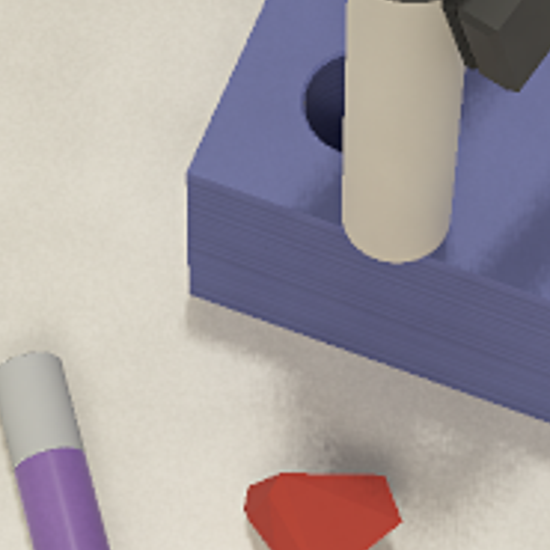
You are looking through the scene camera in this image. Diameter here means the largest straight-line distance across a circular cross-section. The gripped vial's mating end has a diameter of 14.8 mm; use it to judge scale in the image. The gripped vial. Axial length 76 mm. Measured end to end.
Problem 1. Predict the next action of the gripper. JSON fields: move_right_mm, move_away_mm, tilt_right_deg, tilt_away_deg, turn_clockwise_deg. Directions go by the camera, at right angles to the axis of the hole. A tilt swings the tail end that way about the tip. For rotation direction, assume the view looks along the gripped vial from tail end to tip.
{"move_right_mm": -6.1, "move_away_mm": 18.3, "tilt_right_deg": 2, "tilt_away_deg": -1, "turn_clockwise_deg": 0}
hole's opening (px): (363, 102)
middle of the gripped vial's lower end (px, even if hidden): (395, 218)
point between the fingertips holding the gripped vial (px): (399, 2)
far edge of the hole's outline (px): (369, 51)
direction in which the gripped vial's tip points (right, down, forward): [0.00, 0.48, 0.88]
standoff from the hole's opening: 1 mm
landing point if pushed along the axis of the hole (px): (395, 222)
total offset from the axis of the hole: 19 mm
